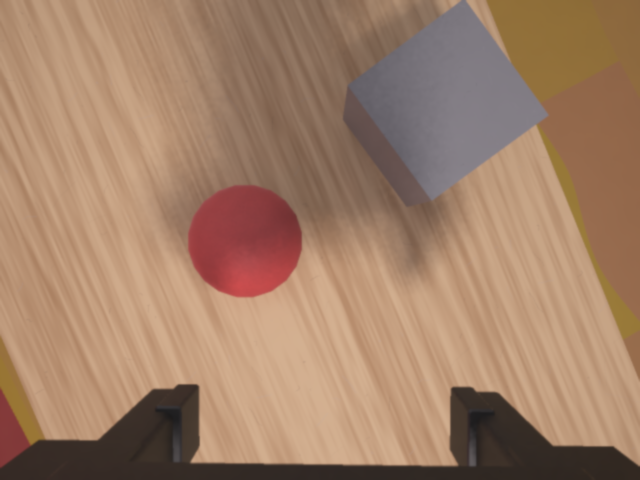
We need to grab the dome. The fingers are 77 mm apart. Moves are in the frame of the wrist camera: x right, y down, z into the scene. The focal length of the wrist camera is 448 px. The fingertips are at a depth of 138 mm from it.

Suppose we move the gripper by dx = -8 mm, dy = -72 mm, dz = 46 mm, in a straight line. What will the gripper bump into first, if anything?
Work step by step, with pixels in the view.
Path of the gripper's tip: [324, 417] to [302, 197]
Height above the table: 94 mm to 47 mm
After 74 mm, a finger hits the cube at [430, 199].
Answer: The cube
